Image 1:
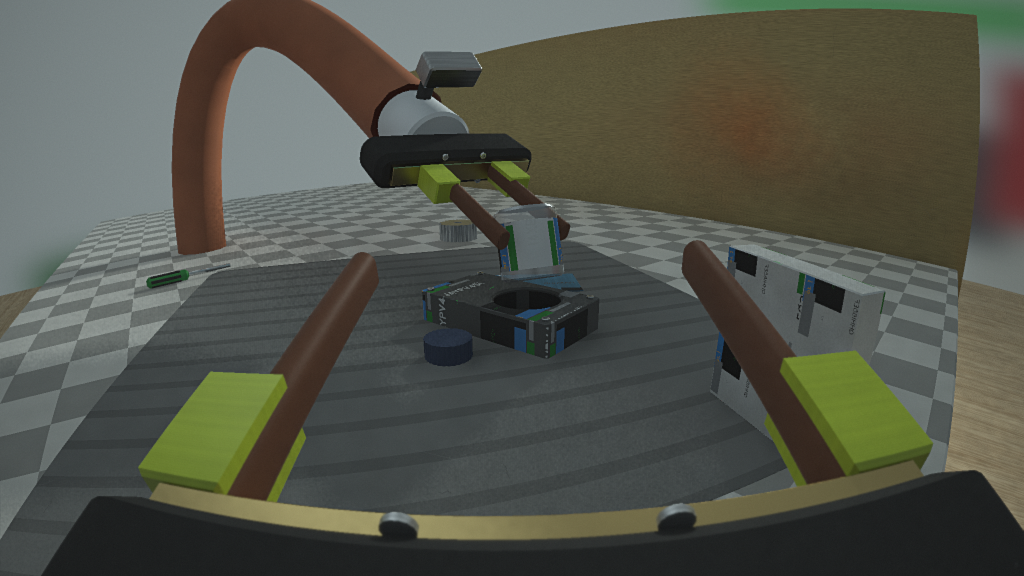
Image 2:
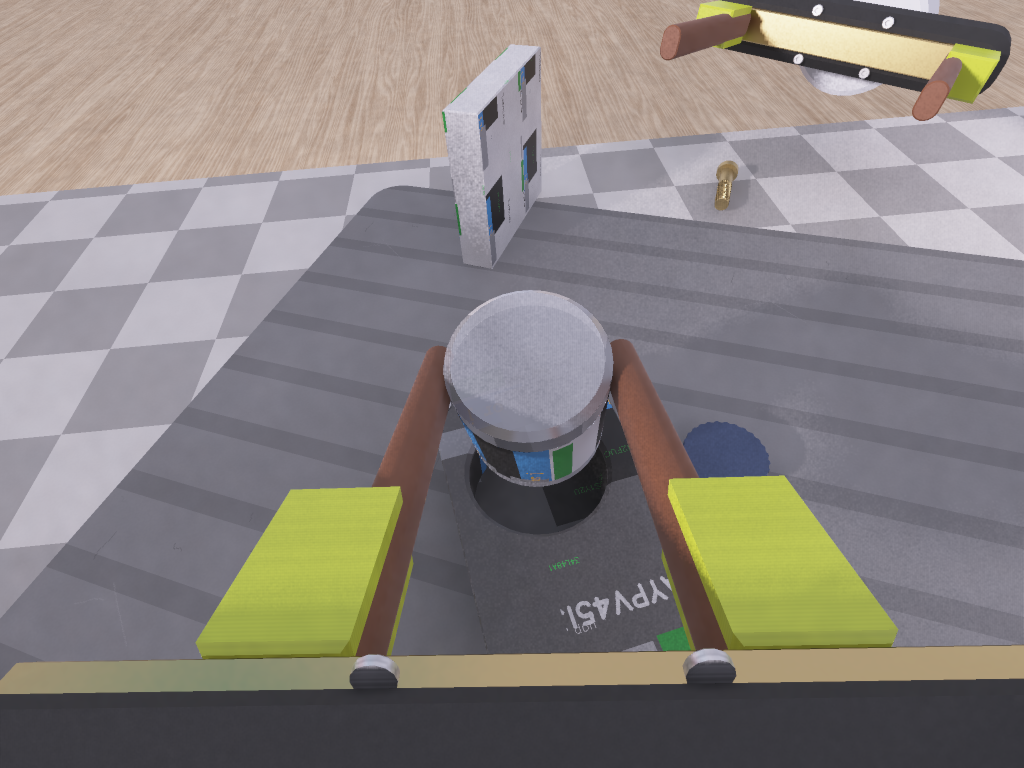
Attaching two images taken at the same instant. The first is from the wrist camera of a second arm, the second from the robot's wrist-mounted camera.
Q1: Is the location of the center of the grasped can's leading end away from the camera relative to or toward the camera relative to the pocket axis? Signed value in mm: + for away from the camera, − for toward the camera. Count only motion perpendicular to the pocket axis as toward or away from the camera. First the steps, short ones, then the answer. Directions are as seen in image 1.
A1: Image 1: lower end at (533, 278), pocket at (527, 297)
Image 2: lower end at (536, 424), pocket at (537, 467)
Let g be the gap along the axis, d the offset away from image 1's camera, and s the offset to the right in image 1
s ≈ 4.2 mm
In image 1 it looks 12.4 mm out along the axis: 0.95 g + 0.31 d = 12.4
In image 2 it looks 13.7 mm out along the axis: 0.53 g - 0.68 d + 0.51 s = 13.7
Solving: g = 14.8 mm, d = -5.4 mm
=> -5.4
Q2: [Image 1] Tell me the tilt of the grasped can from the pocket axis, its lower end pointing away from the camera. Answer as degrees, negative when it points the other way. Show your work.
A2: If it were straight, the grasped can would be seen about 74° from end-on
It's seen about 89° from end-on
Its top leans 89 - 74 = 15° away from the camera, so its lower end points toward the camera
=> -15
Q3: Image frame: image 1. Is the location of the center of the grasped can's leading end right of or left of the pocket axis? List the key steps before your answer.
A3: Lower end at (533, 278), pocket at (527, 297)
Gap along the axis ≈ 14.8 mm
Pushed straight in, it lands at (533, 300)
Its miss has a component of 6.2 px right
Scale that way ≈ 1.48 px/mm
Offset = 6.2 / 1.48 = 4.2 mm
=> Right
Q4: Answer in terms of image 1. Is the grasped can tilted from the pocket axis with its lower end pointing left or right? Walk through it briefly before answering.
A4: Lower end at (533, 278)
30 mm back along its center line: (527, 233)
If it were straight, that would be at (533, 234)
The difference has a component of 6.1 px left
At about 1.53 px/mm, that's 6.1 / 1.53 = 4.0 mm
Its top leans asin(4.0 / 30) = 8° that way, so its lower end points right
=> Right
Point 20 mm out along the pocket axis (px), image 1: (527, 269)
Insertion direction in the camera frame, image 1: [0.00, 0.96, 0.28]
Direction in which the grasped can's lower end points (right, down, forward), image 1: [0.13, 0.99, 0.03]
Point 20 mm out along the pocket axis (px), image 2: (536, 432)
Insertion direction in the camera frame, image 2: [0.05, 0.65, 0.76]
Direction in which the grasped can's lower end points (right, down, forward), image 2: [0.09, 0.41, 0.91]
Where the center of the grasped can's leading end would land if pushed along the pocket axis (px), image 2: (537, 449)
